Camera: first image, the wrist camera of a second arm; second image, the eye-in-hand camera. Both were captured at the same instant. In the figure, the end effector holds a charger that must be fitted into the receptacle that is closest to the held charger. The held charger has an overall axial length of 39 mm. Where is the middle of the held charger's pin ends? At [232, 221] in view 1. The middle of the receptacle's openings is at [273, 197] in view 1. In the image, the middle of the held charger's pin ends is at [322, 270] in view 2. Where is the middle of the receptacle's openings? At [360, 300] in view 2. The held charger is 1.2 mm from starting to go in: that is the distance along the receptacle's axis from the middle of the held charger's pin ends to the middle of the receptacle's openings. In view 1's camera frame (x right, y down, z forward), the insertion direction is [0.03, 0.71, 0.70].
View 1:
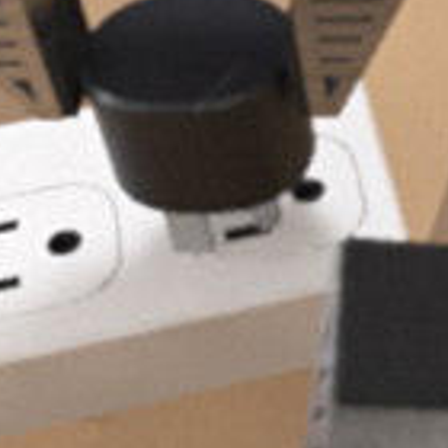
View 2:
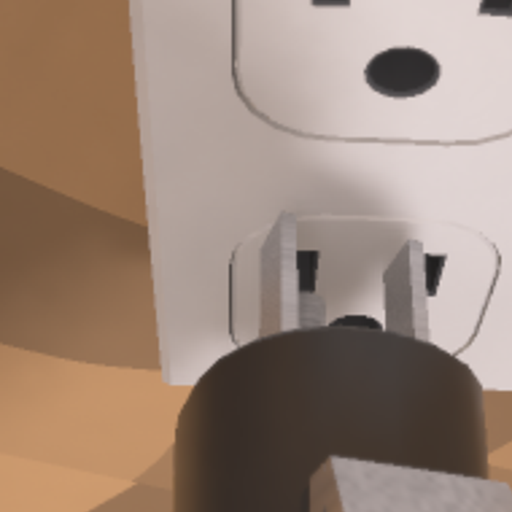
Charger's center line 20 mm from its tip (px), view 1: [211, 136]
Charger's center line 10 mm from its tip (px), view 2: [324, 356]
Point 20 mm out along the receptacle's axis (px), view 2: [368, 473]
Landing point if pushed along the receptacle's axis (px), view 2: [322, 261]
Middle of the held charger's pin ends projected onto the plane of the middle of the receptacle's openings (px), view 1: [234, 226]
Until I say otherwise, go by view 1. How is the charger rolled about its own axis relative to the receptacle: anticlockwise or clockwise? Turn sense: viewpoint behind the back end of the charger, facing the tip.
Clockwise
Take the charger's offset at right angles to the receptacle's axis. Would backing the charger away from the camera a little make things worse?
No
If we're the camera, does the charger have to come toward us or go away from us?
away from us
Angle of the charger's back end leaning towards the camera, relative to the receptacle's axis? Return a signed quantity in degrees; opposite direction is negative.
1
